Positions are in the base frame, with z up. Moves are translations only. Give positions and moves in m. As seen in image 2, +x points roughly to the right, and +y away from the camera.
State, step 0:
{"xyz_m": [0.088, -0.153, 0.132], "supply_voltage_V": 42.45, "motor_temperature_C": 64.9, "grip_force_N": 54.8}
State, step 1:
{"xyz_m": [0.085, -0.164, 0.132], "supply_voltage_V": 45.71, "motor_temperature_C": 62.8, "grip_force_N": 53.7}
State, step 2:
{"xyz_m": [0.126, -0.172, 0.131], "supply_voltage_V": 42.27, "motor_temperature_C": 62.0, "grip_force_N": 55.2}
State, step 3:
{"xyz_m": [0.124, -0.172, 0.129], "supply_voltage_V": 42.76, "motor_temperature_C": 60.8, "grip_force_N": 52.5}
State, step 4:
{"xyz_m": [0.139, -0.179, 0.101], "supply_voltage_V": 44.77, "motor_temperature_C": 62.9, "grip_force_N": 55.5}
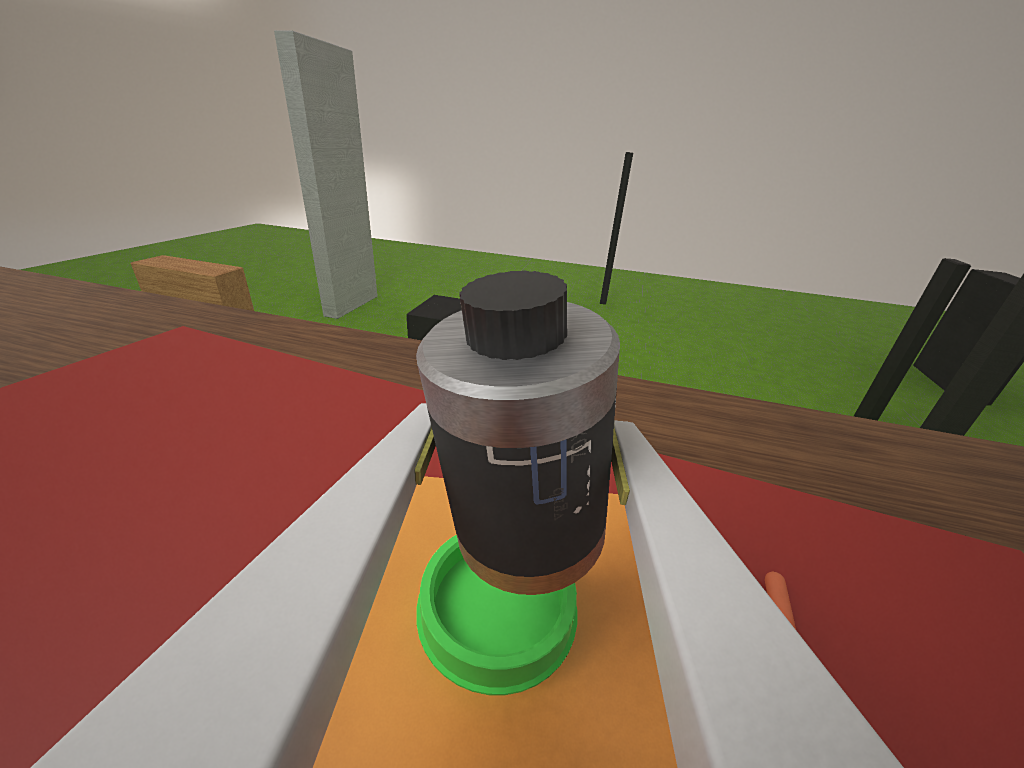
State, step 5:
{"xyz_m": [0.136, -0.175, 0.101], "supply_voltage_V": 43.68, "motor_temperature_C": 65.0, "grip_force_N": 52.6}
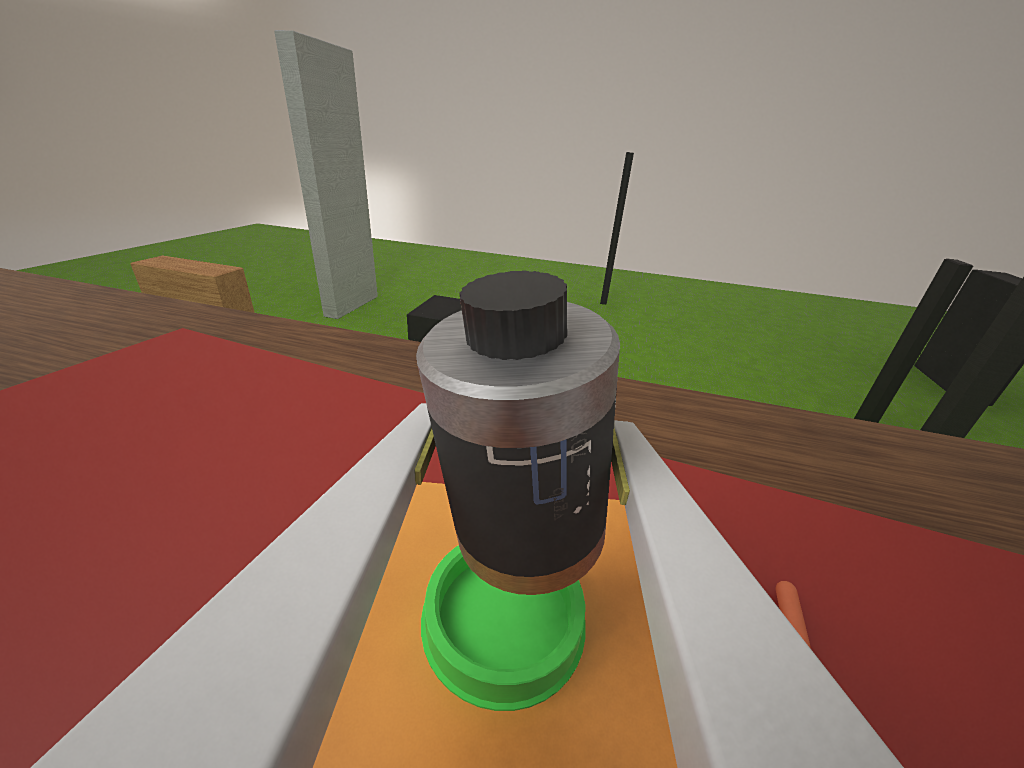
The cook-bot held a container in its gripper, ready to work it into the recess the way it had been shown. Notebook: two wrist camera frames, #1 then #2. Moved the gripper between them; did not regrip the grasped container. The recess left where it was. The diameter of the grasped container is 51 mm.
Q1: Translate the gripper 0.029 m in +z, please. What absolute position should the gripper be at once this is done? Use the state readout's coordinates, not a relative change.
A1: [0.136, -0.175, 0.130]
